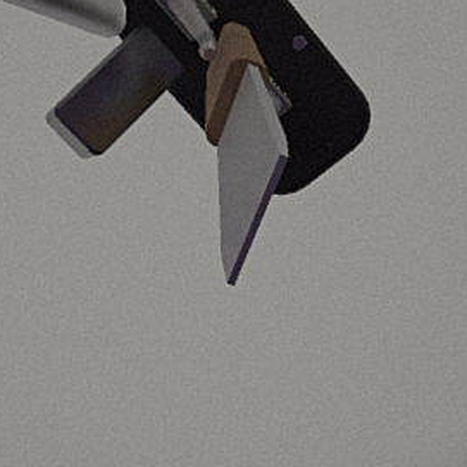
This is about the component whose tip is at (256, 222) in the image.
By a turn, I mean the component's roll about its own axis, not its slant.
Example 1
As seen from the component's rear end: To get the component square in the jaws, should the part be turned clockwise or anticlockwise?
anticlockwise
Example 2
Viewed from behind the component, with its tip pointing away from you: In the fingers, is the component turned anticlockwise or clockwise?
clockwise
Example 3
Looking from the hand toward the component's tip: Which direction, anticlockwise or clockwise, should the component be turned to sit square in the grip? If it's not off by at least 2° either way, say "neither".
anticlockwise
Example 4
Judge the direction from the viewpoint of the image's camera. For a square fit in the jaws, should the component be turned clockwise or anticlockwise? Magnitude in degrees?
clockwise, 29.3°
